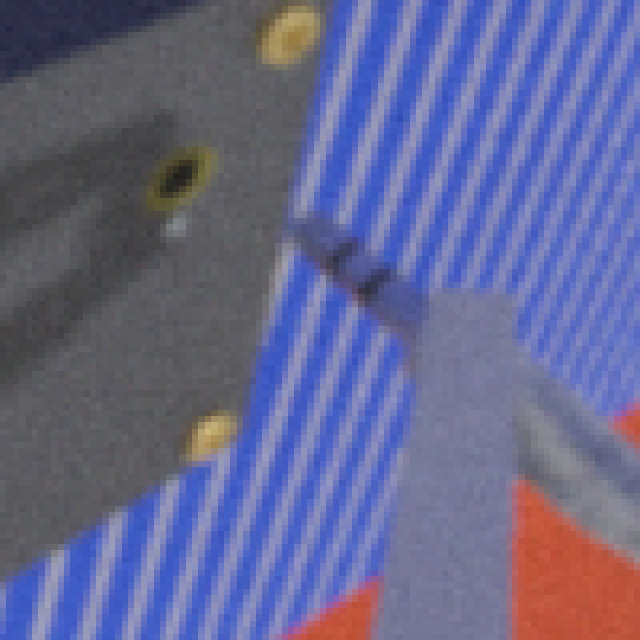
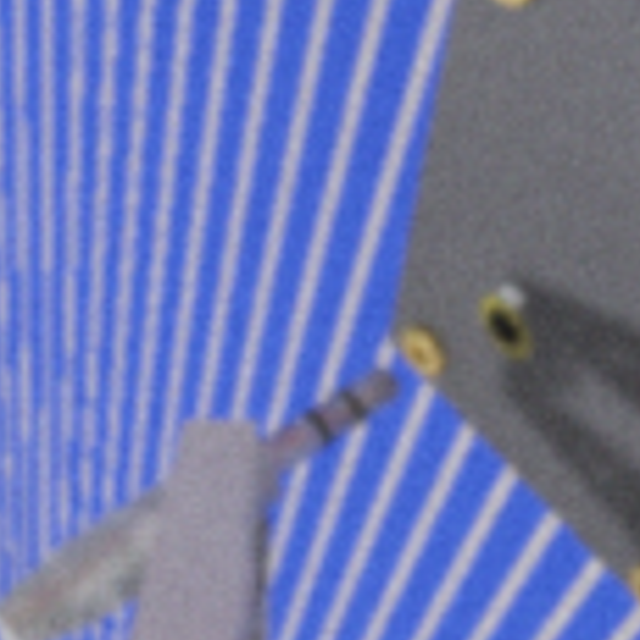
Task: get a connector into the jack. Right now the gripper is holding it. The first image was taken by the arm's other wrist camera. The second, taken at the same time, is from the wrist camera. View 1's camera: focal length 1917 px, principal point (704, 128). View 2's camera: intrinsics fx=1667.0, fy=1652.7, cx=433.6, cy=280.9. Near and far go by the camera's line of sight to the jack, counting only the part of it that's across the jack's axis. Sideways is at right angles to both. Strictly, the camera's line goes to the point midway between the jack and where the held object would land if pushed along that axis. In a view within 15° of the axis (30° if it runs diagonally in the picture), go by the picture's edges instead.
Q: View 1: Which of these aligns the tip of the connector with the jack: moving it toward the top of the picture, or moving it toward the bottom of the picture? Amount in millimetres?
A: 3.6 mm down

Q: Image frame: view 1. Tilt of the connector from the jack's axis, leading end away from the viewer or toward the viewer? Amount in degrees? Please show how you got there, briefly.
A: Leading end at (303, 224)
30 mm back along its center line: (604, 484)
If it were straight, that would be at (599, 494)
The difference has a component of 3.3 px toward the viewer
At about 3.93 px/mm, that's 3.3 / 3.93 = 0.8 mm
Its rear end leans asin(0.8 / 30) = 2° that way, so its leading end points away from the viewer
=> 2° away

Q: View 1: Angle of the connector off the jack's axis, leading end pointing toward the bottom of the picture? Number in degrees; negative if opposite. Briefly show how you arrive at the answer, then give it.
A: Leading end at (303, 224)
30 mm back along its center line: (604, 484)
If it were straight, that would be at (599, 494)
The difference has a component of 10.6 px toward the top of the picture
At about 15.16 px/mm, that's 10.6 / 15.16 = 0.7 mm
Its rear end leans asin(0.7 / 30) = 1° that way, so its leading end points toward the bottom of the picture
=> +1
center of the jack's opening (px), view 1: (179, 178)
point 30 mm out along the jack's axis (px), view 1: (460, 438)
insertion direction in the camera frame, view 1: [-0.73, -0.59, 0.34]
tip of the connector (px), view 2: (391, 379)
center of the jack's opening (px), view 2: (505, 327)
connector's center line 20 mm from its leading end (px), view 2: (196, 507)
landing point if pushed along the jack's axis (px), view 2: (480, 323)
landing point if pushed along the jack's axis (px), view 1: (212, 141)

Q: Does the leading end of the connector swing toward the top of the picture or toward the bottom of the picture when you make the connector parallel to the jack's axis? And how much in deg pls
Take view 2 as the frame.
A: 1° down
